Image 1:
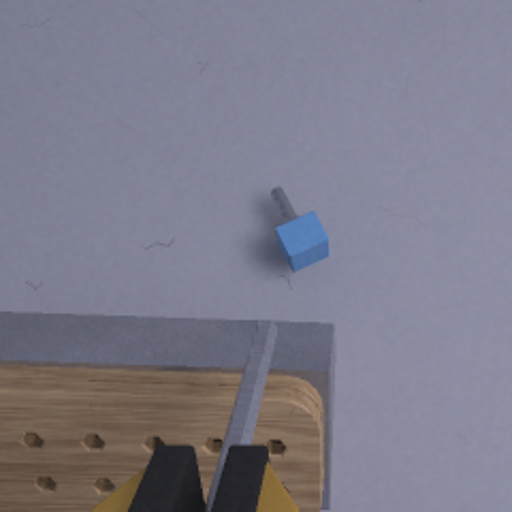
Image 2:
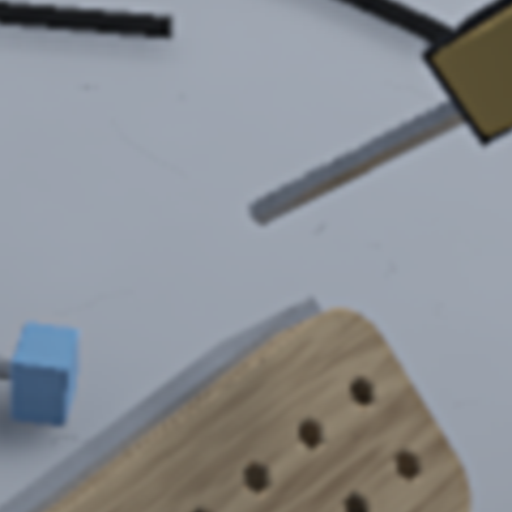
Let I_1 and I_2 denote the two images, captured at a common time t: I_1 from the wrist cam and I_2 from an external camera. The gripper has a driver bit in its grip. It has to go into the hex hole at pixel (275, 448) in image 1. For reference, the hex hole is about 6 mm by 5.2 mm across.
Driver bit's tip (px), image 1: [267, 327]
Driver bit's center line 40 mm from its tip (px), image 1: [242, 422]
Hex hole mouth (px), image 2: [363, 392]
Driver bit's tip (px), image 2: [258, 213]
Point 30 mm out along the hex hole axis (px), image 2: [469, 345]
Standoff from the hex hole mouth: 1 mm
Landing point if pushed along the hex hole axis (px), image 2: [253, 215]
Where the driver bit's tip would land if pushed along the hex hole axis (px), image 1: [267, 325]
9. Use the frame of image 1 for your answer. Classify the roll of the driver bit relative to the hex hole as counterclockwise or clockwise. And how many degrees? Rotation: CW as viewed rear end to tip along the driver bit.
Hard to tell from this view: probably between 5 degrees clockwise and 27 degrees counterclockwise. A closer look or another angle would help.
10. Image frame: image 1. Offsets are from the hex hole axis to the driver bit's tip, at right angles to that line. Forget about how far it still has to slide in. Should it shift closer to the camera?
No
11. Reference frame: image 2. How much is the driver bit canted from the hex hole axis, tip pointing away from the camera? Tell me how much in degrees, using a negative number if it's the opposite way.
0
